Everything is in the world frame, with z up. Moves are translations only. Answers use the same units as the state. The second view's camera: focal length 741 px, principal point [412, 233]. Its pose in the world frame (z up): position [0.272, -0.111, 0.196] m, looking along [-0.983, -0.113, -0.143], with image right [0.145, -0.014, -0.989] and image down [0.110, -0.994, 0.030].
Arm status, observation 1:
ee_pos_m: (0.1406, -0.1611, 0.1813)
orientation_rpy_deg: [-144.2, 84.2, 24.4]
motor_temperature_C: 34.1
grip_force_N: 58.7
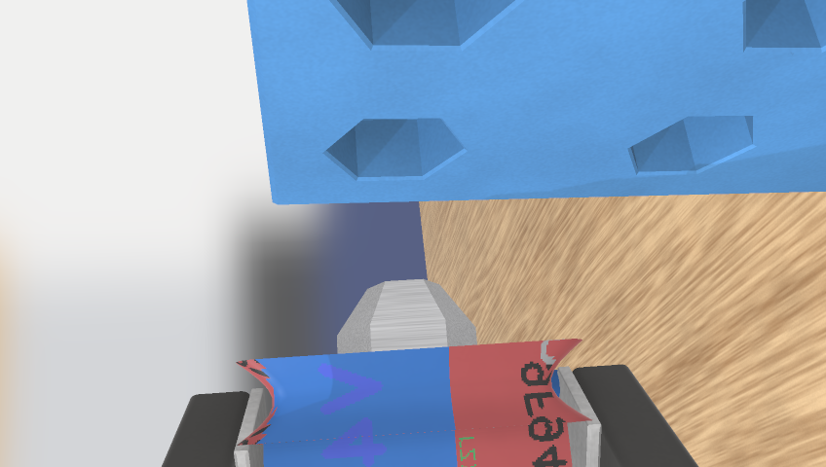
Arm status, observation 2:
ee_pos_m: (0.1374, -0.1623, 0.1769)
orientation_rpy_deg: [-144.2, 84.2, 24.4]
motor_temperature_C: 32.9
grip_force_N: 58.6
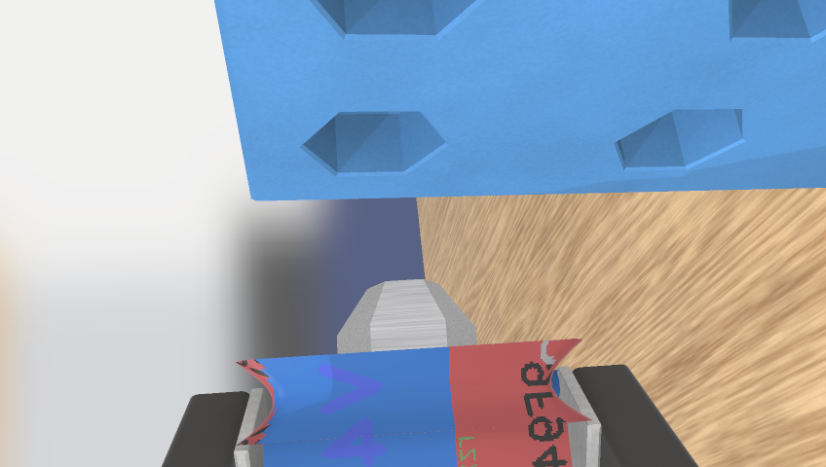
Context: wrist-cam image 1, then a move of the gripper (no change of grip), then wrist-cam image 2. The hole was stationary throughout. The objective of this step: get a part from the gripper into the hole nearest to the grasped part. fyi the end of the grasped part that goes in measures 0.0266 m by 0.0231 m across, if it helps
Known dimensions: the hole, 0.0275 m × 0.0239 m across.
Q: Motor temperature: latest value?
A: 32.9 C
